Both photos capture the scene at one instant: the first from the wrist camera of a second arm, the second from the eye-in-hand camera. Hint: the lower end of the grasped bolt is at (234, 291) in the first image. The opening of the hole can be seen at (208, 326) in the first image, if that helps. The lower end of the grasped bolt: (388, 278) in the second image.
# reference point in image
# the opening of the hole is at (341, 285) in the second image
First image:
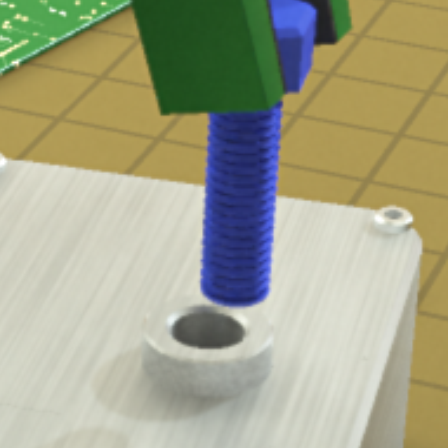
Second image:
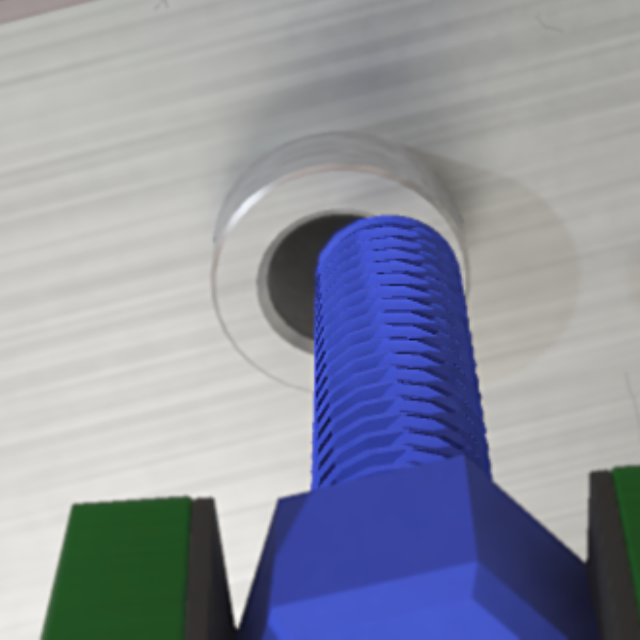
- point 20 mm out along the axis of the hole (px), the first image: (213, 204)
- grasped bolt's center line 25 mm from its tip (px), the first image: (244, 130)
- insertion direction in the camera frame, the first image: [-0.02, 0.86, 0.51]
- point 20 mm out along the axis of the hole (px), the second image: (348, 440)
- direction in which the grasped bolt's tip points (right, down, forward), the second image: [-0.03, -0.37, 0.93]
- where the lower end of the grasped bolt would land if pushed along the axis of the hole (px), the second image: (382, 217)
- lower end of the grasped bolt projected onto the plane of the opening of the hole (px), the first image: (231, 346)

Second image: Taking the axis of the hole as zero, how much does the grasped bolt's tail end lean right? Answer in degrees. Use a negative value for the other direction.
-1

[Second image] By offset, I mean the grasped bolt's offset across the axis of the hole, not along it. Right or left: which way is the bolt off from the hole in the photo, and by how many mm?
Right, 3.3 mm

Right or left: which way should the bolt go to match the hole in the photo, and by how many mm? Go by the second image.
Left, 3.3 mm

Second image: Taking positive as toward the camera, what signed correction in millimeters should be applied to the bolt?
-5.2 mm

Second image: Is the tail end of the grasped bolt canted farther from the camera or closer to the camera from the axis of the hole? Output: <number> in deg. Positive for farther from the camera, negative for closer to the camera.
0

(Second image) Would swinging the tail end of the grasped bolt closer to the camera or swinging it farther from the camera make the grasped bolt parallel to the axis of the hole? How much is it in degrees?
0°

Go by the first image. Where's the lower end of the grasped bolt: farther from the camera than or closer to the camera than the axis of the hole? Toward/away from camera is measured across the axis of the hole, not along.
closer

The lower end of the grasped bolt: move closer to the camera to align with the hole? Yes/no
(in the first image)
no
